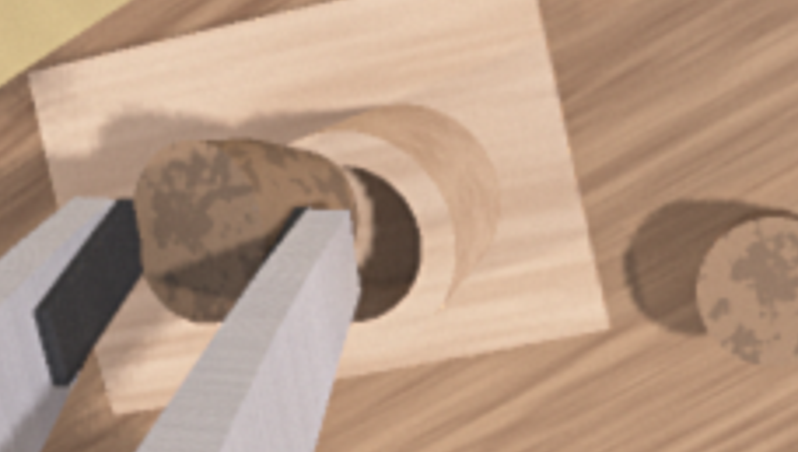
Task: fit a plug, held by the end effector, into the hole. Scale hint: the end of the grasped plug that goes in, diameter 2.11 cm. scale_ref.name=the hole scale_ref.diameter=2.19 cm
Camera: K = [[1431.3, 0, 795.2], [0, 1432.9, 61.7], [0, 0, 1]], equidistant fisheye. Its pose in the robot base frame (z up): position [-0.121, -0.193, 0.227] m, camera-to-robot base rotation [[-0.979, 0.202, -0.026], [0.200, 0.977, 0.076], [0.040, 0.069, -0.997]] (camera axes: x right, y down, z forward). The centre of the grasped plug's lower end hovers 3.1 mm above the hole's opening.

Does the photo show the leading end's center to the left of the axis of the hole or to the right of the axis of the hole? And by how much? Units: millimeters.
3.9 mm left
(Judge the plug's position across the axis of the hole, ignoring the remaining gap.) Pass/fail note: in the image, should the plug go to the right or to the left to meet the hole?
To the right
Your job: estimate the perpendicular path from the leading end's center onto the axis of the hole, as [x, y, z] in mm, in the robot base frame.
[-2.8, 5.6, 0.0]
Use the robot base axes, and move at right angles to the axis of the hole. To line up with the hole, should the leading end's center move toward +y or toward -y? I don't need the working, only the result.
+y
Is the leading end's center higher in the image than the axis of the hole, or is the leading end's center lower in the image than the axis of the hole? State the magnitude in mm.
4.9 mm higher
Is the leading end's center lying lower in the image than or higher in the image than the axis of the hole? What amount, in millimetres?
4.9 mm higher
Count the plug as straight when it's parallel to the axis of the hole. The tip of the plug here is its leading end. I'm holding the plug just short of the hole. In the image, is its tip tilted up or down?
Down
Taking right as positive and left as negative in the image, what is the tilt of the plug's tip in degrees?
21°
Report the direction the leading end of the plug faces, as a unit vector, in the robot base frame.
[-0.34, 0.12, -0.93]
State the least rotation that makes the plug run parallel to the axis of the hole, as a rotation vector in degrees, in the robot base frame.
[-7, -20, 0]
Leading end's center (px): [309, 212]
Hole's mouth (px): [344, 244]
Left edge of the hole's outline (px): [269, 243]
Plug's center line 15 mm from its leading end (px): [236, 225]
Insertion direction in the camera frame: [-0.04, -0.07, 1.00]
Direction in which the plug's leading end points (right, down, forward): [0.32, -0.02, 0.95]
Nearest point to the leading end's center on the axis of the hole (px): [338, 249]
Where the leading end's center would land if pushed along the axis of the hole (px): [315, 209]
